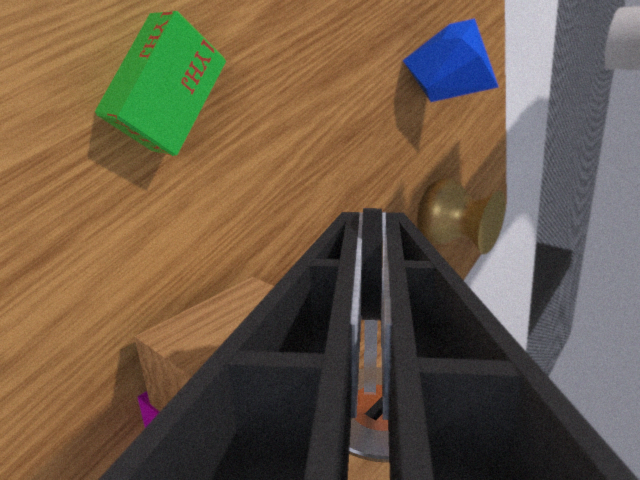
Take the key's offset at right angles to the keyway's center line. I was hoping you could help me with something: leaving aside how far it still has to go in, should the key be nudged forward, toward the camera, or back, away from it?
forward
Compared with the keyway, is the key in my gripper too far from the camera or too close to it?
It's too far from the camera.
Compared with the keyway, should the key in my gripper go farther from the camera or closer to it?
It should go closer to the camera.
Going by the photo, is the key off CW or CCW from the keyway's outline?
It's off 35° CCW.
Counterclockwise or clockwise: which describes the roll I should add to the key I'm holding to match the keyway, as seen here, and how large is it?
Clockwise, 35°.
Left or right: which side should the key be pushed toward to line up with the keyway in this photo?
right
